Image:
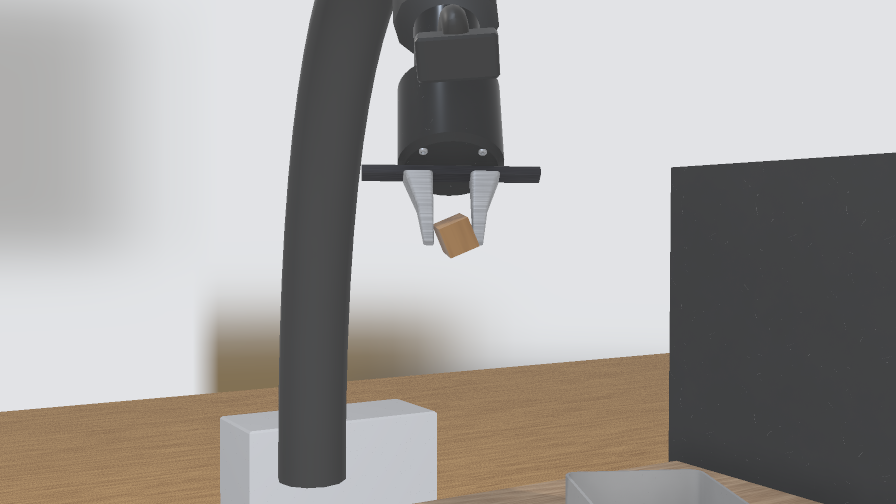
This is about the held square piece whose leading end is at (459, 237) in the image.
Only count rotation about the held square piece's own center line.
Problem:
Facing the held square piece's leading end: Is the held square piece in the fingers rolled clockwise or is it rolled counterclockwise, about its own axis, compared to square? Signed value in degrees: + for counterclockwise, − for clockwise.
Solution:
23.2

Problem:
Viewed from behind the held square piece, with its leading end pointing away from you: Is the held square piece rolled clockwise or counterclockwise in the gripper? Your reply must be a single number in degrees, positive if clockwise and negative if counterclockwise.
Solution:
23.2

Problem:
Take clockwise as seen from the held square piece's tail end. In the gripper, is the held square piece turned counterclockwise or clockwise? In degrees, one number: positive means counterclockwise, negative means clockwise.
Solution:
-23.2

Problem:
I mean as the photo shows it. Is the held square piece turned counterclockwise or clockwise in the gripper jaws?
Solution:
counterclockwise
